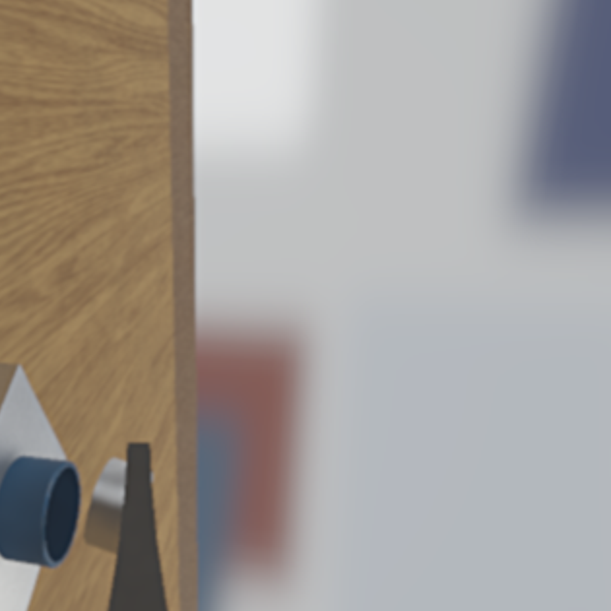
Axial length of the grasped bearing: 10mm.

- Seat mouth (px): (63, 513)
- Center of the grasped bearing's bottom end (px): (101, 500)
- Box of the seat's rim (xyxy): [44, 467, 80, 562]
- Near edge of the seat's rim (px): (46, 512)
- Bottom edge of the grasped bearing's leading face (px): (87, 544)
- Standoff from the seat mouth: 8 mm
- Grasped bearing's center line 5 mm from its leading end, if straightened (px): (121, 503)
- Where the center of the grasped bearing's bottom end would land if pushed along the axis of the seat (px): (70, 496)
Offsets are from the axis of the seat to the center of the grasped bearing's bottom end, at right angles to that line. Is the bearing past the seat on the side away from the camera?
Yes
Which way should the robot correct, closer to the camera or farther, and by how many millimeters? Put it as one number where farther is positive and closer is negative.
-3 mm
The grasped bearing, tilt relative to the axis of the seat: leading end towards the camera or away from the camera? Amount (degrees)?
Towards, 4°
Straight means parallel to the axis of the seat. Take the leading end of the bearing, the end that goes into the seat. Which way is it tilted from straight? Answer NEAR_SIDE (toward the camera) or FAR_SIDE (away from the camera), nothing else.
NEAR_SIDE
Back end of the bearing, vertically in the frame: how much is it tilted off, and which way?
10°, down
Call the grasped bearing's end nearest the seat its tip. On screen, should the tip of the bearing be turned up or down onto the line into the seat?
down
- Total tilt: 11°
